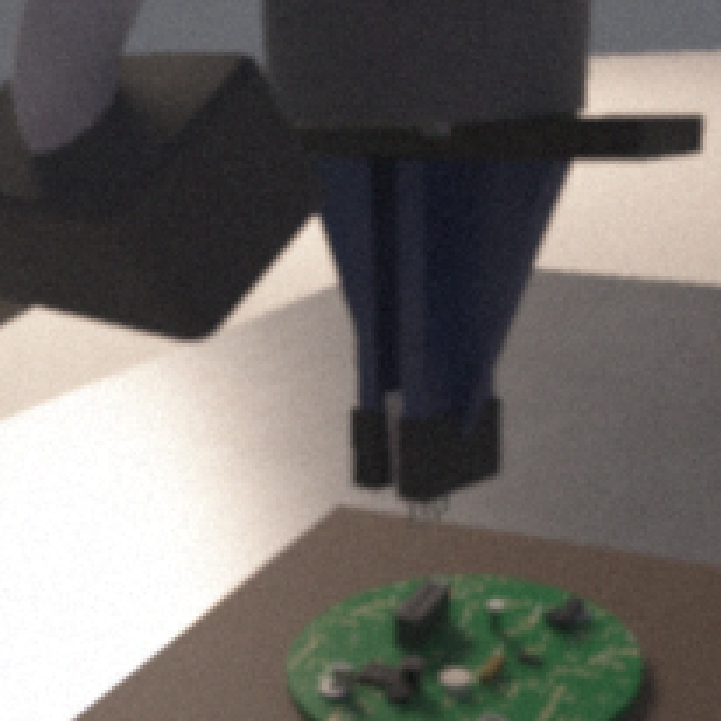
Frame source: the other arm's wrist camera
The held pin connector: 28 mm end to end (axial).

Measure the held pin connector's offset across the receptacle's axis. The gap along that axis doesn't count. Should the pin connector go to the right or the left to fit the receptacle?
It should go to the left.
